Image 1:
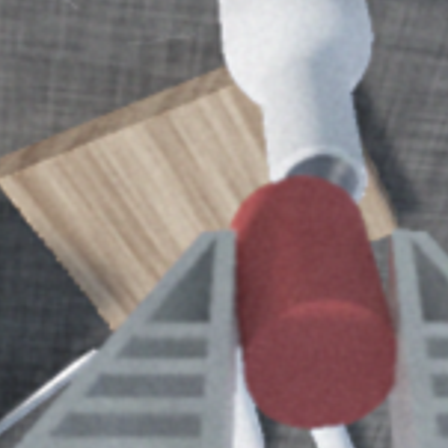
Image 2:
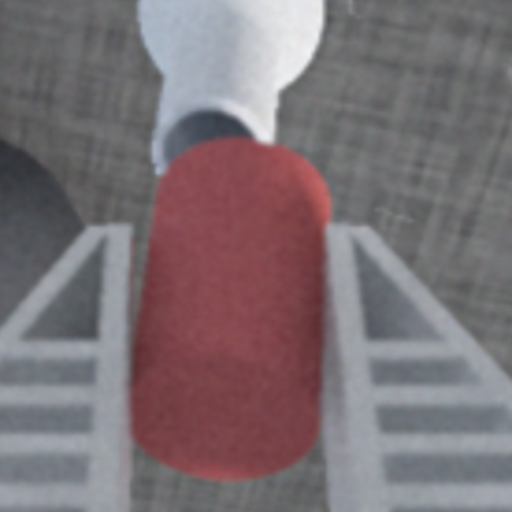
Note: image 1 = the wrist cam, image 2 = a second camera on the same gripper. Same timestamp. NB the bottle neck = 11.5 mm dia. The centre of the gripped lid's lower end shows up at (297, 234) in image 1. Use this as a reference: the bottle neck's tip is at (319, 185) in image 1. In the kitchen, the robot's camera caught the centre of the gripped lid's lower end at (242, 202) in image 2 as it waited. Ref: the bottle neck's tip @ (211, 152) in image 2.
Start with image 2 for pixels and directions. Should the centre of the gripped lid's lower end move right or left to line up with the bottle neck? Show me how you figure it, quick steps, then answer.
Leading end at (242, 202), bottle neck at (211, 152)
Gap along the axis ≈ 8.7 mm
Pushed straight on, it lands at (247, 153)
Its miss has a component of 35.9 px right
Scale that way ≈ 10.49 px/mm
Offset = 35.9 / 10.49 = 3.4 mm
Answer: Left
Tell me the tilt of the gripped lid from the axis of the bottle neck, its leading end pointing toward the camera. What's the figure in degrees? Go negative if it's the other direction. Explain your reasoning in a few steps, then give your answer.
Leading end at (242, 202)
20 mm back along its center line: (226, 366)
If it were straight, that would be at (229, 332)
The difference has a component of 37.5 px away from the camera
At about 9.76 px/mm, that's 37.5 / 9.76 = 3.8 mm
Its rear end leans asin(3.8 / 20) = 11° that way, so its leading end points toward the camera
Answer: 11
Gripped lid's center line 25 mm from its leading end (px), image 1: (321, 363)
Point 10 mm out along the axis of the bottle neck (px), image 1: (327, 240)
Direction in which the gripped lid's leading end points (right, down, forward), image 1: [-0.09, -0.56, 0.83]
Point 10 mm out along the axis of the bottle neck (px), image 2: (204, 208)
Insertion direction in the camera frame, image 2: [0.08, -0.59, 0.81]
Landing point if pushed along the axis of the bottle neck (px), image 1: (291, 186)
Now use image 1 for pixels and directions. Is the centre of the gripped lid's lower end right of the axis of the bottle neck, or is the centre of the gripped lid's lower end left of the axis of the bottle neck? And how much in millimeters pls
Left, 3.4 mm
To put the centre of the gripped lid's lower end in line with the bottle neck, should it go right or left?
Right
